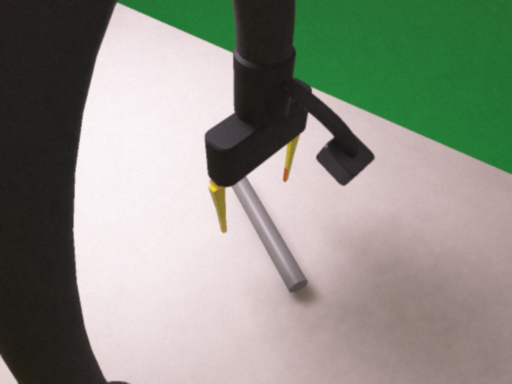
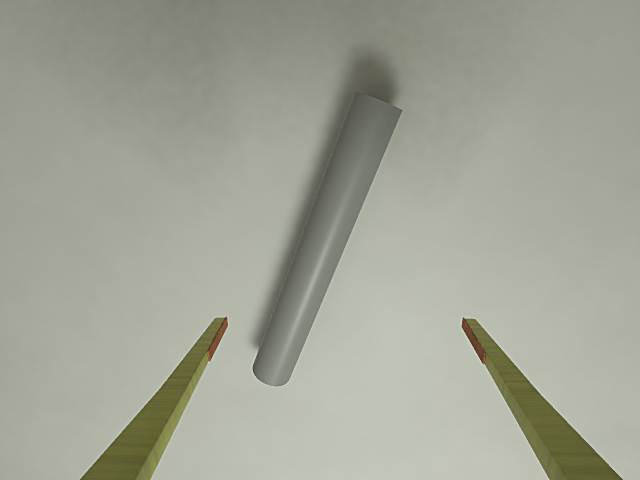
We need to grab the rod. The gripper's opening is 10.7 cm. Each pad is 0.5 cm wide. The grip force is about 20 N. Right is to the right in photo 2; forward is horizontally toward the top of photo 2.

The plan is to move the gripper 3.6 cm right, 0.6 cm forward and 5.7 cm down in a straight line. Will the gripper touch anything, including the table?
Yes
